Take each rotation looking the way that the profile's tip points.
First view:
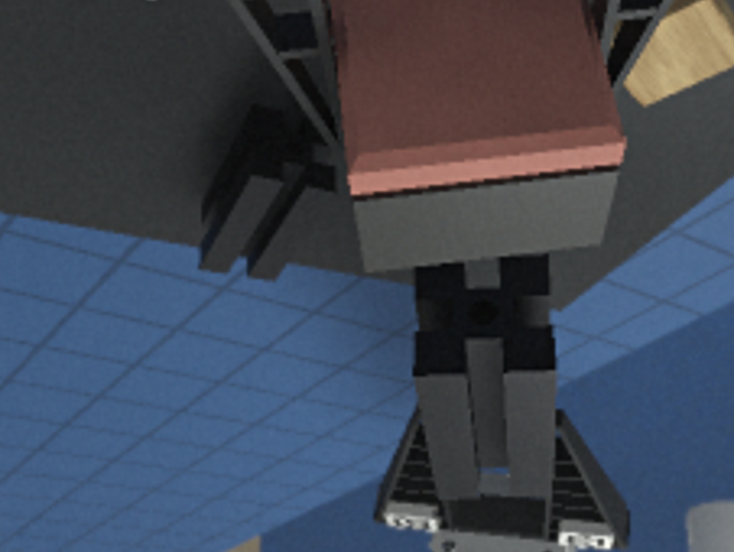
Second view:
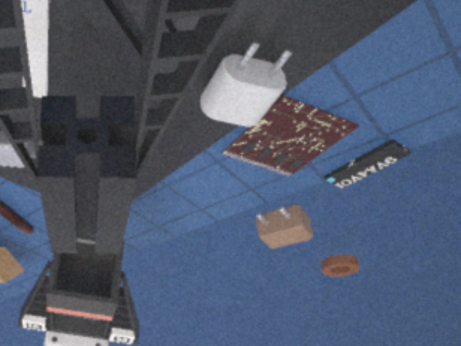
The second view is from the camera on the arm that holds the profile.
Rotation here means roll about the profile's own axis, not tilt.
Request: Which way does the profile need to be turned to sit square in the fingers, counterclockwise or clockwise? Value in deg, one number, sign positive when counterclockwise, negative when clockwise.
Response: 7.9
